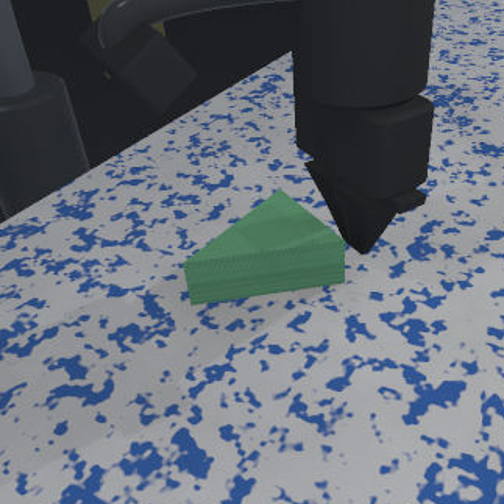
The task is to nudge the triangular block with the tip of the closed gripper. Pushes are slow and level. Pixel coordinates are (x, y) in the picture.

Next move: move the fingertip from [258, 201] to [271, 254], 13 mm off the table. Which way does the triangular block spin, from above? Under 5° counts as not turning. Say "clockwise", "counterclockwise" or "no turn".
clockwise
